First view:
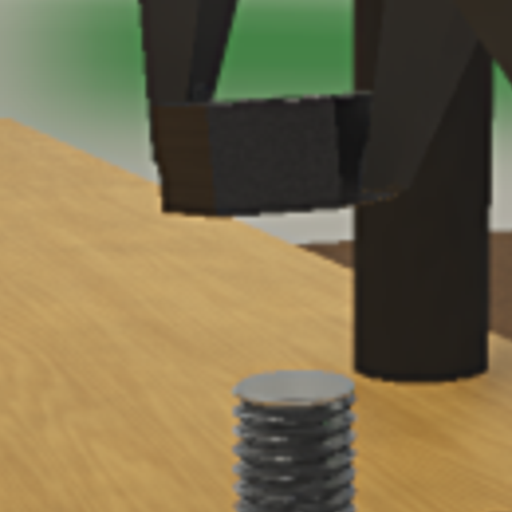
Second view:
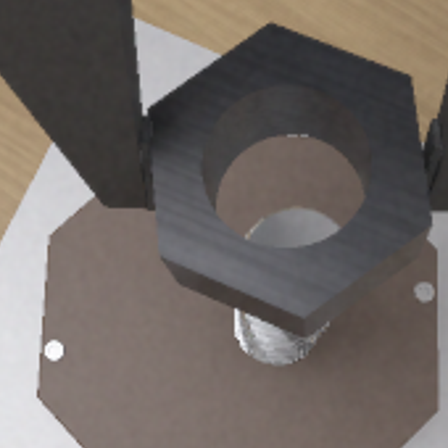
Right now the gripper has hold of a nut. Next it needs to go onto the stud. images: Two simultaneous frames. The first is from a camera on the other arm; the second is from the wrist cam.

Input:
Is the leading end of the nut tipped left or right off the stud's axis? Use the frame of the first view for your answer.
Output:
right

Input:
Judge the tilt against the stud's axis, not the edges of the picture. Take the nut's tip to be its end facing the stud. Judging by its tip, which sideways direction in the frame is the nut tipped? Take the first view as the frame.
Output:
Right

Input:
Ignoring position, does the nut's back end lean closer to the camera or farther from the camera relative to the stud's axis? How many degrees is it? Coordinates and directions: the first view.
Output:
3° farther

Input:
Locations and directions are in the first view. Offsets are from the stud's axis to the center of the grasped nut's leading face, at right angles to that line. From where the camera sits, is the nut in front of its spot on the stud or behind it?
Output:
behind

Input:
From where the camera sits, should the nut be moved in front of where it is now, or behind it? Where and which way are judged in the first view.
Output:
in front

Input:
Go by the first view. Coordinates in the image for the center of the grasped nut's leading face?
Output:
[282, 205]

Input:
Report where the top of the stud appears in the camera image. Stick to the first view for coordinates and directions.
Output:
[294, 383]

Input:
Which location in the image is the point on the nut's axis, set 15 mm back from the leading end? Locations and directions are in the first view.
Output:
[275, 127]

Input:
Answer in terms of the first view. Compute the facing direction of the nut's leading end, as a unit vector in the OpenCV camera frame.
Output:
[0.06, 0.99, 0.12]

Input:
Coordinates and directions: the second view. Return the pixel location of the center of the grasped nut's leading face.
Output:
[290, 205]

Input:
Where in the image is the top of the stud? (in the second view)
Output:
[297, 262]

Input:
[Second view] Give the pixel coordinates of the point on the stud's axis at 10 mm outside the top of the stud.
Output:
[301, 250]

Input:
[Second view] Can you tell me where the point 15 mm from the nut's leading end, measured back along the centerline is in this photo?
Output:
[287, 176]

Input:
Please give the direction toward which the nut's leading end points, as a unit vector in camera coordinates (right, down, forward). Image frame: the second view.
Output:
[0.08, 0.19, 0.98]

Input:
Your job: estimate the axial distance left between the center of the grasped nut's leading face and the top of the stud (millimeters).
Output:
34.5

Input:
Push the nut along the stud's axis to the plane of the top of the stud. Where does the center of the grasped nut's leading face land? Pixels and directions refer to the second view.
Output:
[278, 253]

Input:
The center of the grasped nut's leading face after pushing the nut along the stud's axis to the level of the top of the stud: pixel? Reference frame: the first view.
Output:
[283, 379]

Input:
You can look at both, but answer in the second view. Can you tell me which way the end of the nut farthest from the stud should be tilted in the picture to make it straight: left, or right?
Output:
Right
